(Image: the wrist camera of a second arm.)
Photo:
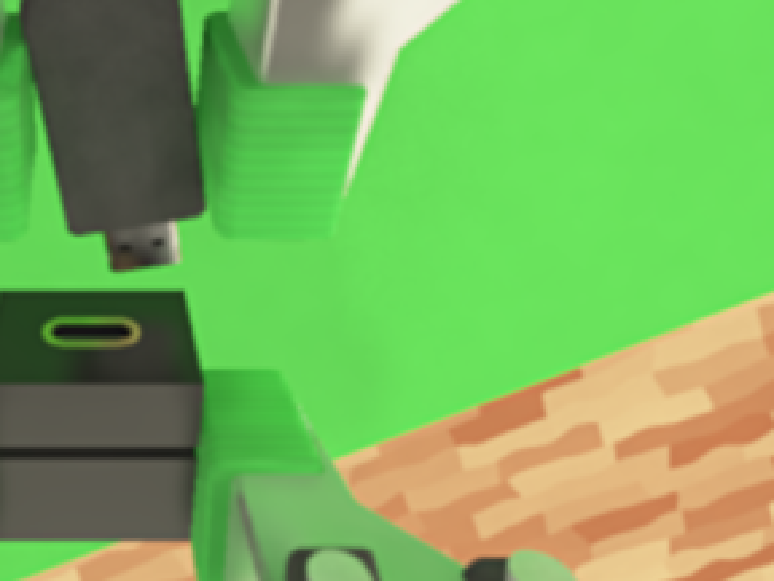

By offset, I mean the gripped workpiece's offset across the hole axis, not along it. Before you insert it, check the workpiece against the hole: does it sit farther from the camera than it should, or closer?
Farther
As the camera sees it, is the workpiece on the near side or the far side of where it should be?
the far side
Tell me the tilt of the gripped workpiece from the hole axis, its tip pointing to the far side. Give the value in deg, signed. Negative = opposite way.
1
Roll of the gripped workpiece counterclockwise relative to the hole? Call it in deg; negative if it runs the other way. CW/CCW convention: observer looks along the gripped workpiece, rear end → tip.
0
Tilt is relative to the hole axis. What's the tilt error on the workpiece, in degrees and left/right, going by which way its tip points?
10° right
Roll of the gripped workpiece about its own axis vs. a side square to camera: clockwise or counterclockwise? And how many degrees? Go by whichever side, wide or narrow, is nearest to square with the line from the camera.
2° clockwise
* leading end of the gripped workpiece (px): (145, 264)
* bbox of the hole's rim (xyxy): [50, 322, 133, 341]
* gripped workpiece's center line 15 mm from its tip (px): (124, 143)
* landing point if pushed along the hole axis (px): (144, 296)
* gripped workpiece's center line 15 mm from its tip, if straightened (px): (150, 140)
